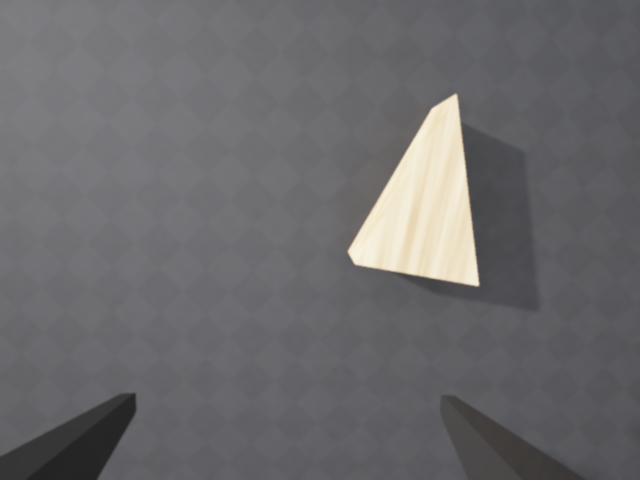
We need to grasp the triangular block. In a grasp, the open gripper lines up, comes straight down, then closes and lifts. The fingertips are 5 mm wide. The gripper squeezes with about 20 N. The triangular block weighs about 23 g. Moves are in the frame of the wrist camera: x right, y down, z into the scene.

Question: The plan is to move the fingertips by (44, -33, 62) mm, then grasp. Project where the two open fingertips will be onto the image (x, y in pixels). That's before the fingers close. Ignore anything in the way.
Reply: (324, 251) and (509, 254)

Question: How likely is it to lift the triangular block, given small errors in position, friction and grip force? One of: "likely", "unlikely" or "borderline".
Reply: likely

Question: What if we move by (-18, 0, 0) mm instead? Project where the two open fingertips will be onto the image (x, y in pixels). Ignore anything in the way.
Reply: (58, 401) and (363, 403)

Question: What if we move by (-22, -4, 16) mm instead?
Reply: (80, 363) and (343, 365)

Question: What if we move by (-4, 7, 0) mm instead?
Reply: (119, 433) and (424, 434)

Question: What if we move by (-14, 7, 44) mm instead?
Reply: (152, 372) and (362, 373)
